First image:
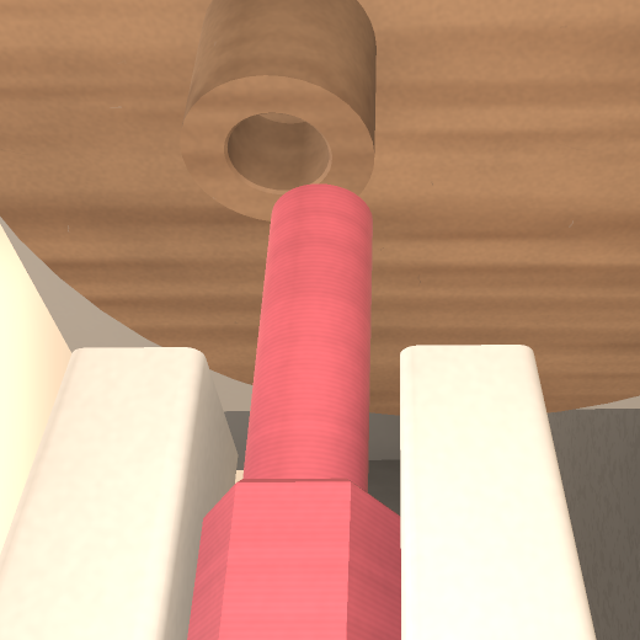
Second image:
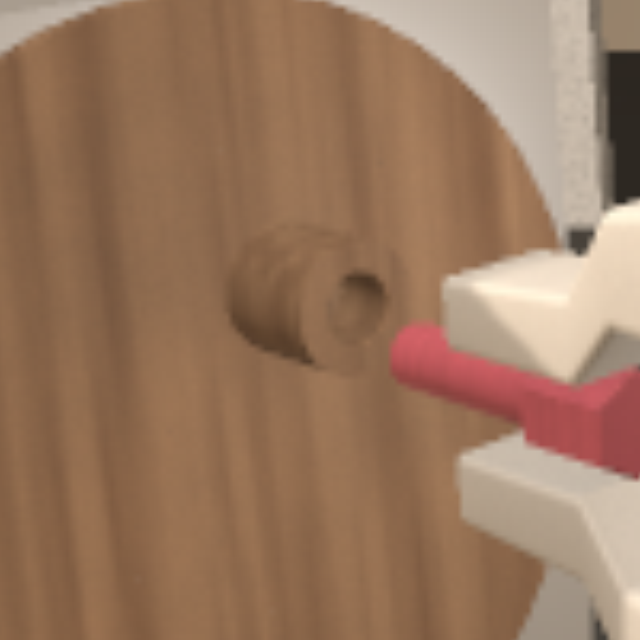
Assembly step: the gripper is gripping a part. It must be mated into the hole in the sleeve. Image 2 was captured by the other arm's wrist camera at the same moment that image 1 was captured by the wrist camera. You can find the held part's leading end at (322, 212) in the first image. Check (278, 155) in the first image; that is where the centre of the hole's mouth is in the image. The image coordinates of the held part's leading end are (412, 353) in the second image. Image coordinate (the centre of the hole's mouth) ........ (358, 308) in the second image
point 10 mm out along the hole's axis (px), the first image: (270, 231)
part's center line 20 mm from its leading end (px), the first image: (310, 402)
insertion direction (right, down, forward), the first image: [0.00, -0.82, 0.57]
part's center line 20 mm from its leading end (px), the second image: (509, 384)
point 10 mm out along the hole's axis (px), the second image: (404, 322)
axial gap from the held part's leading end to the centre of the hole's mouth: 9.1 mm
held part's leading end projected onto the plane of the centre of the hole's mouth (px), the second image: (370, 340)
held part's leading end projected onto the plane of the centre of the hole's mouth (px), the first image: (327, 143)

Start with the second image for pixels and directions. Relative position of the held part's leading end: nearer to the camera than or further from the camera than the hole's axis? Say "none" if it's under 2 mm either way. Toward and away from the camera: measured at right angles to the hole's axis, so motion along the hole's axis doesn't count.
further

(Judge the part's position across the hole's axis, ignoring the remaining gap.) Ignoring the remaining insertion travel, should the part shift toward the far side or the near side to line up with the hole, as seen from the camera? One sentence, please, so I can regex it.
It should shift toward the near side.

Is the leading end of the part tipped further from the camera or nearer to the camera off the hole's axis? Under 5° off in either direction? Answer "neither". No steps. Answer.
neither

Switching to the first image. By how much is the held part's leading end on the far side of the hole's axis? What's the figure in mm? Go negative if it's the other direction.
-2.3

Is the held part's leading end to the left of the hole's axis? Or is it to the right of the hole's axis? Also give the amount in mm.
4.6 mm right

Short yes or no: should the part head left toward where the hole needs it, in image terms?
Yes
